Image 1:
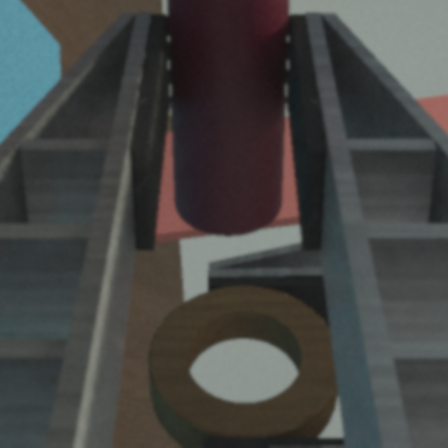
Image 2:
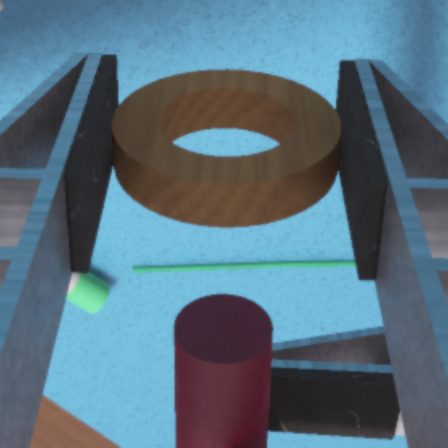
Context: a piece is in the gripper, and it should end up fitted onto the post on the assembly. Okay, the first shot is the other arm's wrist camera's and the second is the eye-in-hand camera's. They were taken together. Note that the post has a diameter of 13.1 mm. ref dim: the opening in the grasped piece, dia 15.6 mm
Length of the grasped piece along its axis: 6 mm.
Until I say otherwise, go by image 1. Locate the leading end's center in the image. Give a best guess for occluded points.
[244, 354]
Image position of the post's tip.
[228, 199]
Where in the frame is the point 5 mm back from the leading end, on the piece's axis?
[243, 379]
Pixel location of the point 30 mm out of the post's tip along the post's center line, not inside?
[228, 370]
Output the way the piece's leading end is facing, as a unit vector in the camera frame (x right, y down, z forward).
[0.00, -0.86, -0.50]
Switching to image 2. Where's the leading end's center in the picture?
[225, 162]
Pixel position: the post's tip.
[223, 327]
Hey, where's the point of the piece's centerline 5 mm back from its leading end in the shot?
[226, 124]
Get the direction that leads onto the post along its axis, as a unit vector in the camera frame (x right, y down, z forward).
[-0.01, 0.90, 0.44]
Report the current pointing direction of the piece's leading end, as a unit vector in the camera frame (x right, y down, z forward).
[-0.01, 0.90, 0.44]
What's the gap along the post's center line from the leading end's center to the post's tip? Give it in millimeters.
27.0 mm
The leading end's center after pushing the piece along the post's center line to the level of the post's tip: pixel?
[222, 338]
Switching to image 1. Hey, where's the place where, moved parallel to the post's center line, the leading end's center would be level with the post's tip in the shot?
[245, 199]
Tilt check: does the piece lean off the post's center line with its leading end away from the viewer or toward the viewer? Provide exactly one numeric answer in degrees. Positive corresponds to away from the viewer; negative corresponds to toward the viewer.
0
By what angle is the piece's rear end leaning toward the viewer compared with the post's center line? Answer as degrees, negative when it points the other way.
0
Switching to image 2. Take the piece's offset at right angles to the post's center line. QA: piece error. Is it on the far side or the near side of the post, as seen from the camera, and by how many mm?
Near side, 2.1 mm
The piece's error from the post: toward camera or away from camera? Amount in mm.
Toward camera, 2.1 mm.
